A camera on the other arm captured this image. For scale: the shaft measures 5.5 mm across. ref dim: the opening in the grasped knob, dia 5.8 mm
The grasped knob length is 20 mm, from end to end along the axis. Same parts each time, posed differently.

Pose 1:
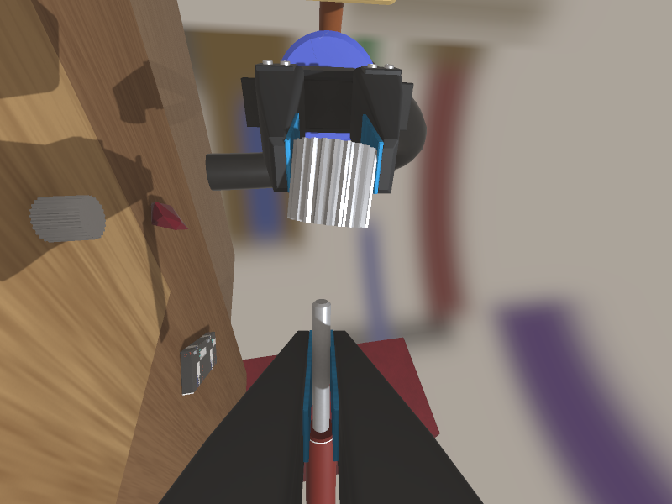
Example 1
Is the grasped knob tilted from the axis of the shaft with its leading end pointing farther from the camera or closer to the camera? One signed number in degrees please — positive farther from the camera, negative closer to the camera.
-3
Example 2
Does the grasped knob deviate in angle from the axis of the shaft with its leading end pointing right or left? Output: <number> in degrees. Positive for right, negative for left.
-6
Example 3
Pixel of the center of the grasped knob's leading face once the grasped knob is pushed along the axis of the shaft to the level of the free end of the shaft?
(327, 301)

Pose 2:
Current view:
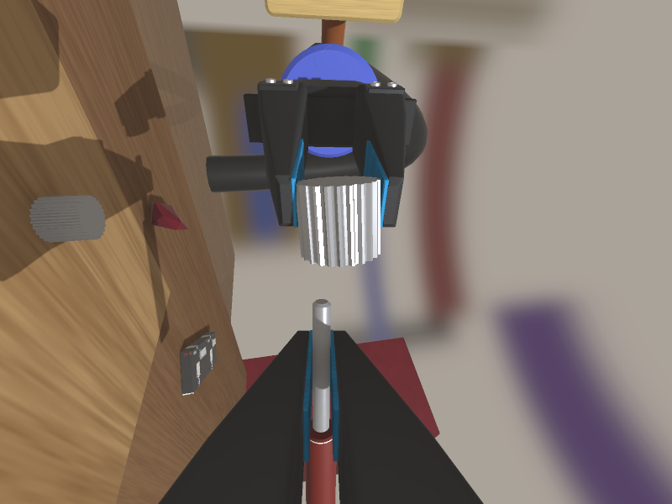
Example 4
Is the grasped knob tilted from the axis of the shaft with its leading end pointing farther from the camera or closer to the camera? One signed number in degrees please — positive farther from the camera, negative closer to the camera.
6
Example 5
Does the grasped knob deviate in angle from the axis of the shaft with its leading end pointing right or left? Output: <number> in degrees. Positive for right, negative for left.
4
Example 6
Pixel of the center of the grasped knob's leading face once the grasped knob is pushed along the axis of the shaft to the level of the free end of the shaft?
(339, 301)

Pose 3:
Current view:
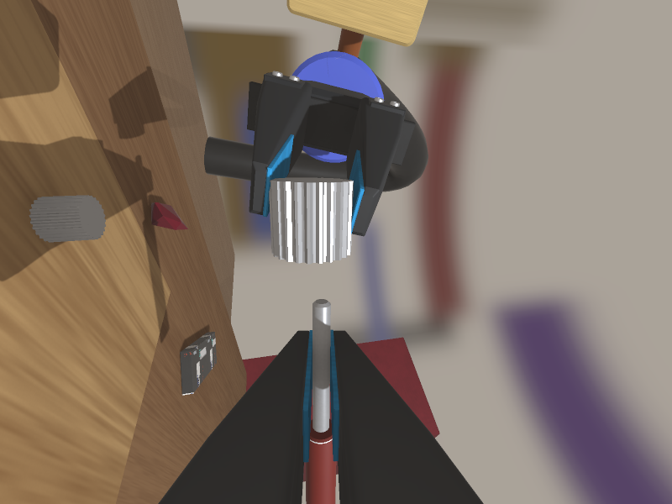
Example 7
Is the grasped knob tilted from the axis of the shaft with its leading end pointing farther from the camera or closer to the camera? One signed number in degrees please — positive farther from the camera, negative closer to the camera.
3
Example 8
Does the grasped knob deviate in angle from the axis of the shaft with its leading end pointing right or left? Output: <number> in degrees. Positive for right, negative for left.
0
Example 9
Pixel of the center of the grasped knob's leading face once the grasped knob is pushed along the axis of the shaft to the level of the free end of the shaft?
(312, 299)

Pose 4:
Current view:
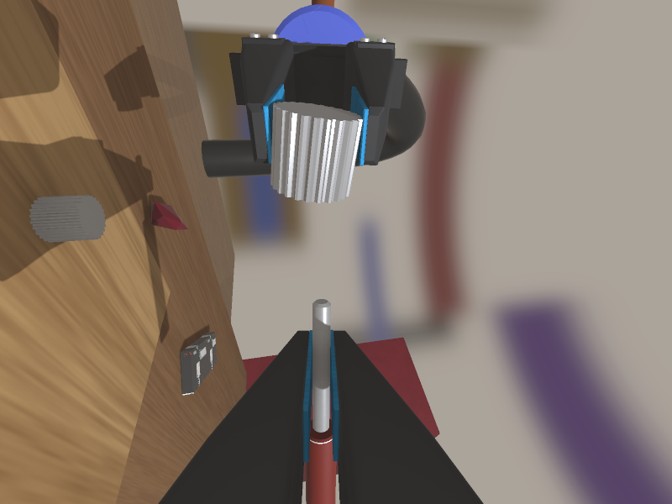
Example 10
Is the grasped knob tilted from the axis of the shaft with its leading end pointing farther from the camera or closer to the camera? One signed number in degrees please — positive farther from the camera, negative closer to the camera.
19
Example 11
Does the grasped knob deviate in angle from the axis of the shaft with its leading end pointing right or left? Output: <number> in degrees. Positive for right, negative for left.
-6
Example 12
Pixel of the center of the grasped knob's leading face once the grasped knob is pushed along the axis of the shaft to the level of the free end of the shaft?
(311, 295)

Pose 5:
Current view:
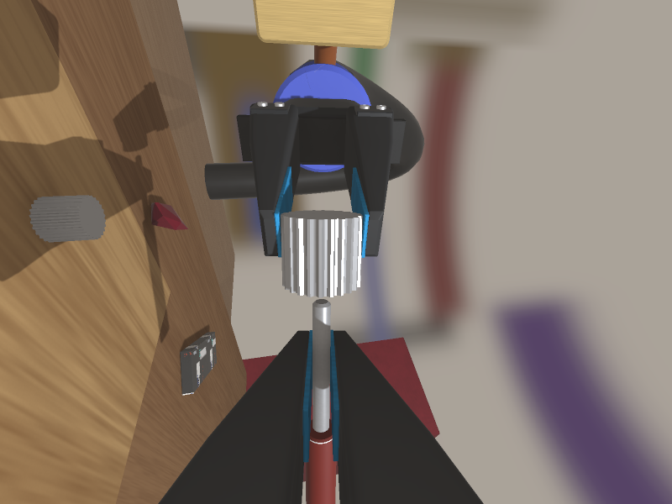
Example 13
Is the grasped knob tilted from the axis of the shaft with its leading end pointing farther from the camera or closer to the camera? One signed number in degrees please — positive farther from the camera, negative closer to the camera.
0
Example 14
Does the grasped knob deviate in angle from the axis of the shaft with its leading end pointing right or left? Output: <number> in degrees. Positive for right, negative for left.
0
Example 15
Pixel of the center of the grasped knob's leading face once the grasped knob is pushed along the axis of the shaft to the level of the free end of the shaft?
(321, 301)

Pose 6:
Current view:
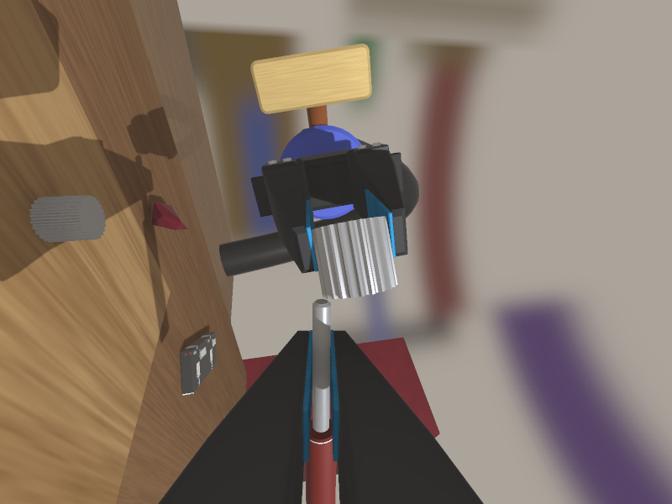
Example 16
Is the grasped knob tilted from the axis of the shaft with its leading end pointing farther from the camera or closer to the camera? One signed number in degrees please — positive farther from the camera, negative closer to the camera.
-12
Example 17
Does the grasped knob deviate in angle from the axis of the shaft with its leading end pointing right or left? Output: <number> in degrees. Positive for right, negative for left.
11
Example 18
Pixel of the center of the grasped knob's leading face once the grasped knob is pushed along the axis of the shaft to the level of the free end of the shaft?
(359, 299)

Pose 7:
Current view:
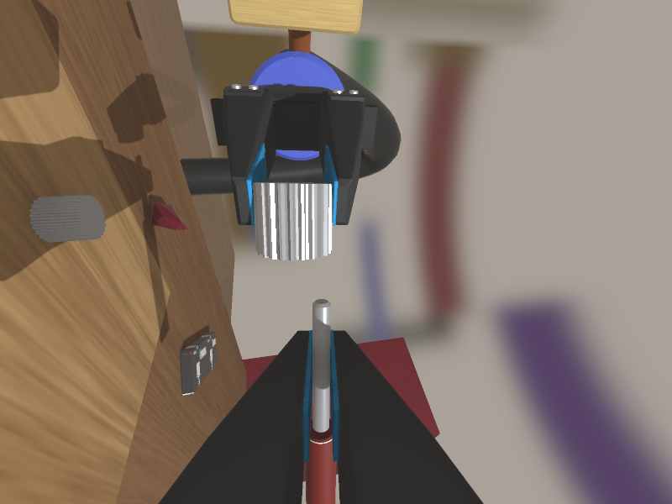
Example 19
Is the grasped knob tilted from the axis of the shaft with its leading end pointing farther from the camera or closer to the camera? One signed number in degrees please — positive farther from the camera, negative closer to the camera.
0
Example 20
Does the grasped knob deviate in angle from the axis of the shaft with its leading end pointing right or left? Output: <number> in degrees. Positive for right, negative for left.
0
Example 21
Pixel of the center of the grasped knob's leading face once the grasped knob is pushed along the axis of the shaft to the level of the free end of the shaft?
(295, 294)

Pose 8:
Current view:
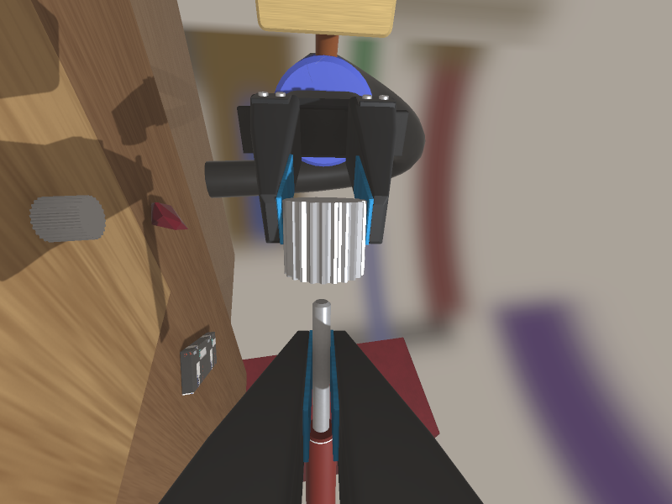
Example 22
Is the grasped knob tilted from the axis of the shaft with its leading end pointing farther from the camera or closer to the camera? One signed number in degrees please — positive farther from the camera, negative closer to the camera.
0
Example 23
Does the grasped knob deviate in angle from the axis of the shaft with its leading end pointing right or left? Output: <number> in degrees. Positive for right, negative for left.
0
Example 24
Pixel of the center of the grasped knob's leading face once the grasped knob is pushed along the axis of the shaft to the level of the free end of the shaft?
(324, 303)
